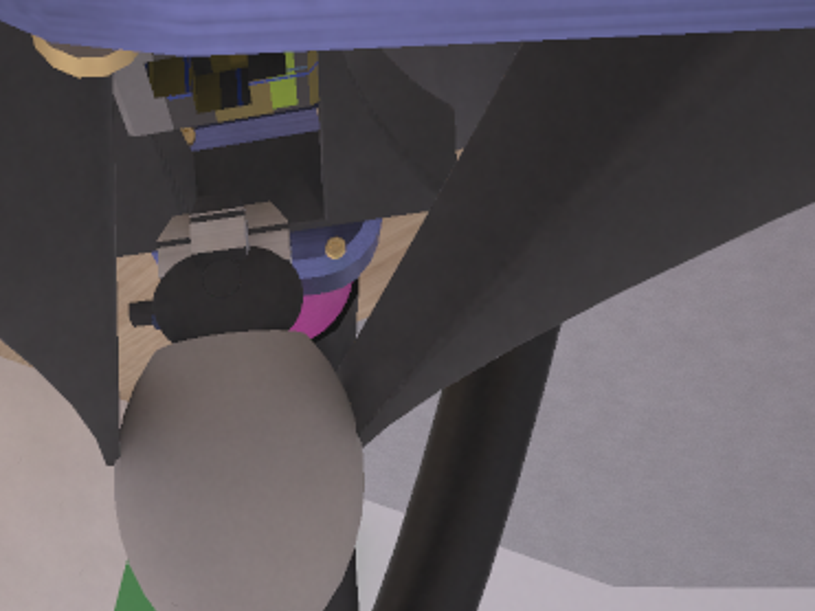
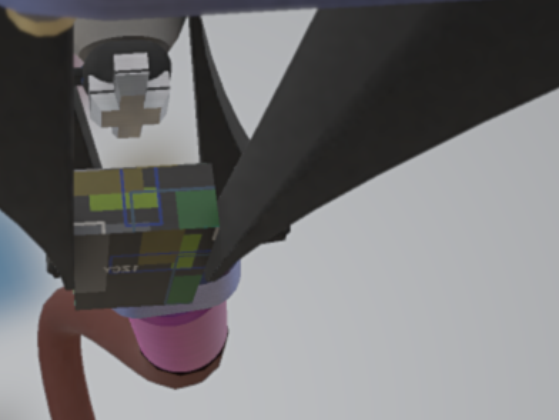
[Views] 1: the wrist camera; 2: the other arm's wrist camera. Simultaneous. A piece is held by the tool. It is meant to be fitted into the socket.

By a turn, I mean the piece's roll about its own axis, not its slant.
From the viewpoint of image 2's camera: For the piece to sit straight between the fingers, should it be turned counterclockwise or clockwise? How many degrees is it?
Counterclockwise, 12°
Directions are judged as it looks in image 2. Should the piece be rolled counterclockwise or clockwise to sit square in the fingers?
Counterclockwise
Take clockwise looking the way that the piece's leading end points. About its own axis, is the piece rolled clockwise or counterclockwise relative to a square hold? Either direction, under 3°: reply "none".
Counterclockwise
